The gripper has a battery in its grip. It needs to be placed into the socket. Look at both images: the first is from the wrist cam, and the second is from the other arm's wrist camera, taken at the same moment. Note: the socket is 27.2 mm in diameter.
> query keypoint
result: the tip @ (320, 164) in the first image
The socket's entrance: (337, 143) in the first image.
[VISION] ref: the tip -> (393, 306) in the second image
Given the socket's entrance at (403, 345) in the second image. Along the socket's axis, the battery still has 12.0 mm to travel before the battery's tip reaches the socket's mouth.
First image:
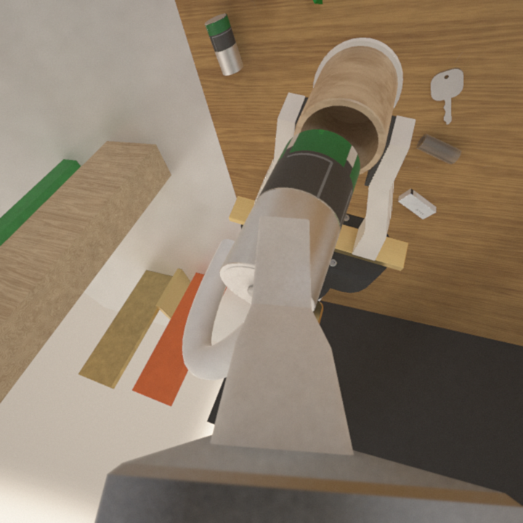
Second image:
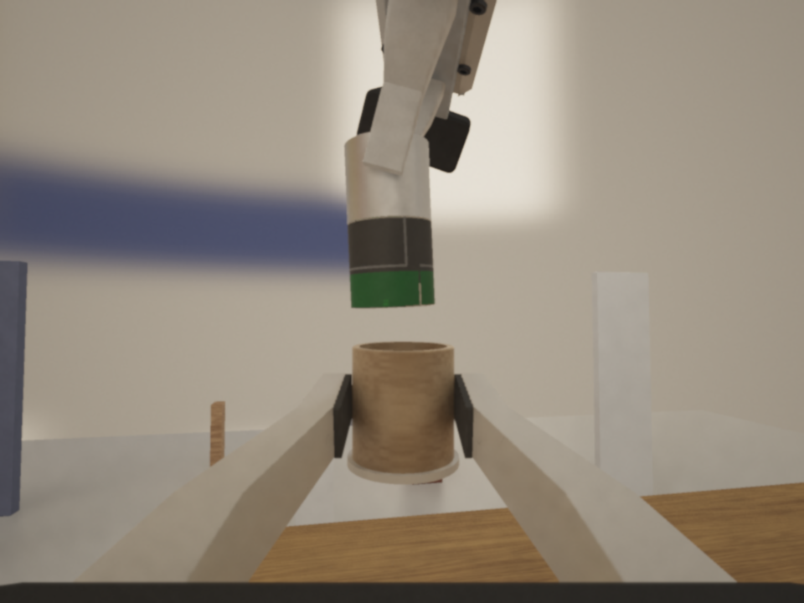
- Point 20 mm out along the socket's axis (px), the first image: (323, 183)
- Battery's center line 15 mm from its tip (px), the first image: (306, 196)
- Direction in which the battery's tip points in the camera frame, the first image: [0.37, -0.81, 0.45]
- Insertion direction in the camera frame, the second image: [0.00, 1.00, 0.00]
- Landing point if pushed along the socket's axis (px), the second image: (393, 345)
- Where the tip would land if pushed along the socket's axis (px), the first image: (328, 141)

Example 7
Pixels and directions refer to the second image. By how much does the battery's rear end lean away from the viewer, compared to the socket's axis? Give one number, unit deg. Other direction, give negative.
0

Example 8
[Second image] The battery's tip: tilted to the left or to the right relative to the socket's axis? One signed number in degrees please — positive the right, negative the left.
2

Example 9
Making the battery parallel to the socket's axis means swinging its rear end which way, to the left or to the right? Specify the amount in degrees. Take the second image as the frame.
2° right

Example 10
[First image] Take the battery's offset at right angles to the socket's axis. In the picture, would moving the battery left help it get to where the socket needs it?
No

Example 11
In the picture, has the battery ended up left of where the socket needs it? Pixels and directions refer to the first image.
Yes
